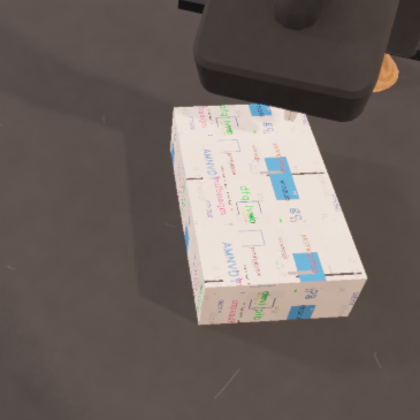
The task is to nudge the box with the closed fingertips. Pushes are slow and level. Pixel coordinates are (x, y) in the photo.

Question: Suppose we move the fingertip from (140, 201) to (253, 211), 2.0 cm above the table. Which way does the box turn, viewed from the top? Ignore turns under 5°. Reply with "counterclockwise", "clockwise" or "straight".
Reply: counterclockwise
